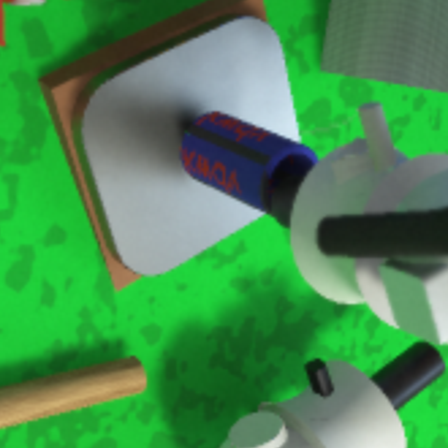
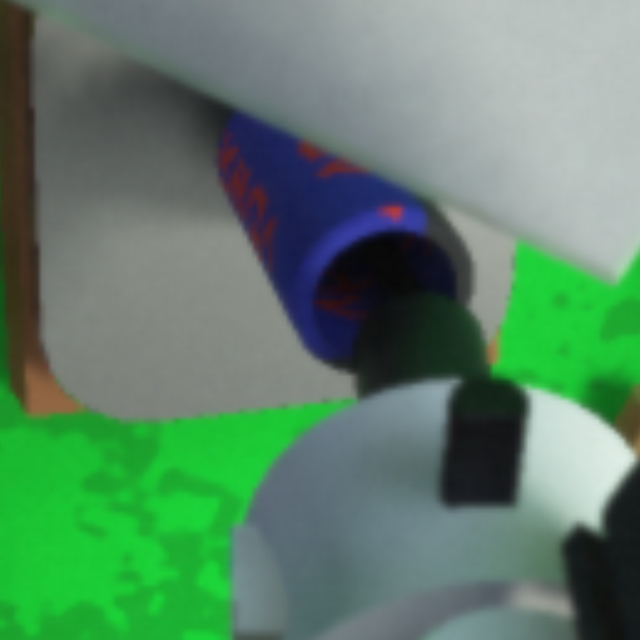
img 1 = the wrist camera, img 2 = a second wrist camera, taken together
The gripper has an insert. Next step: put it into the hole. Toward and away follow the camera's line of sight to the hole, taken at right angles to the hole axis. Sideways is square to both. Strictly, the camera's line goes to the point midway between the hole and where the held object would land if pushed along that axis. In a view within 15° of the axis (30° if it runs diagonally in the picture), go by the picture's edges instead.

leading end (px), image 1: [293, 202]
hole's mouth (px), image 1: [292, 182]
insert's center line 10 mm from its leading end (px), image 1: [327, 212]
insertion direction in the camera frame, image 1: [-0.67, -0.34, 0.65]
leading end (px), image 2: [417, 344]
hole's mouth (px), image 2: [385, 296]
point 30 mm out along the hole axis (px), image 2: [552, 565]
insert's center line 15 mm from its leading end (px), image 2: [441, 495]
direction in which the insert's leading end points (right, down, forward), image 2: [-0.08, -0.50, 0.86]
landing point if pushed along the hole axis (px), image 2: [405, 324]
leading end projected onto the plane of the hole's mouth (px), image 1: [283, 197]

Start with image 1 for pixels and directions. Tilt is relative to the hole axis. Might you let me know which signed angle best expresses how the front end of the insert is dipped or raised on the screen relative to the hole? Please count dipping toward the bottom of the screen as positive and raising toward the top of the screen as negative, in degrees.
+4°

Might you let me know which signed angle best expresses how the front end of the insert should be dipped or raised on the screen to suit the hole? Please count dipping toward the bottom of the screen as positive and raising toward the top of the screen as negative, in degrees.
-4°

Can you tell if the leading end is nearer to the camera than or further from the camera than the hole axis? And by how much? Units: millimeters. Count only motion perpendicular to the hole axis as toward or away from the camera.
0.6 mm nearer

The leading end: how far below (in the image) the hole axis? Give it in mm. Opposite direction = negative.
2.7

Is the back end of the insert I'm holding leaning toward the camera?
Yes.

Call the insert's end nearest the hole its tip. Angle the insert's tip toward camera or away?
toward
